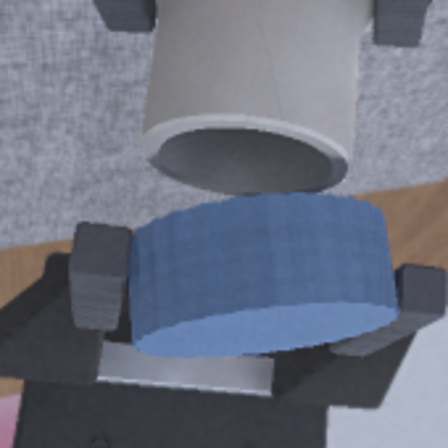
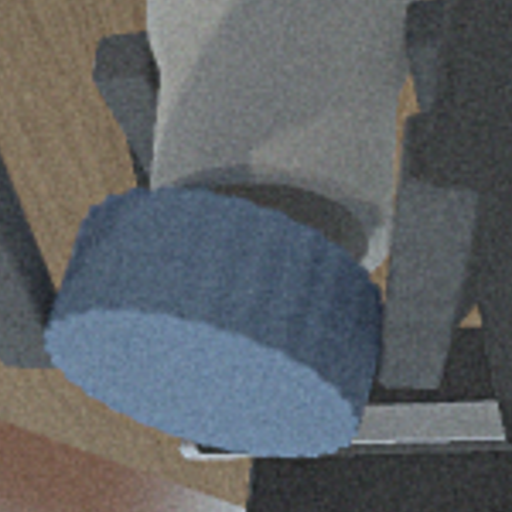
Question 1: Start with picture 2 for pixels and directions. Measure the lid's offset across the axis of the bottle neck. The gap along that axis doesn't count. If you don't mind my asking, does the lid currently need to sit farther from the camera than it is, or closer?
farther
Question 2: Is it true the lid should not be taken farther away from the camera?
No
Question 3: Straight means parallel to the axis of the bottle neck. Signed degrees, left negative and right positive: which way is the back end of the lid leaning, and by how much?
-11°
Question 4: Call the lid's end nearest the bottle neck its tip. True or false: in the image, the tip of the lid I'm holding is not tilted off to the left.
True
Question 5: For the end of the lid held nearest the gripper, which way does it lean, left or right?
left
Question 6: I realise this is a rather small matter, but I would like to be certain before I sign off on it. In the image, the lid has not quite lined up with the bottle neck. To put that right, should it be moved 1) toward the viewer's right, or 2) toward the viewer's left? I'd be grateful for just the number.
1
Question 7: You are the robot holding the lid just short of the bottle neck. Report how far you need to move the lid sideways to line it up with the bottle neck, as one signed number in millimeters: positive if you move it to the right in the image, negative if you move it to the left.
+3.6 mm
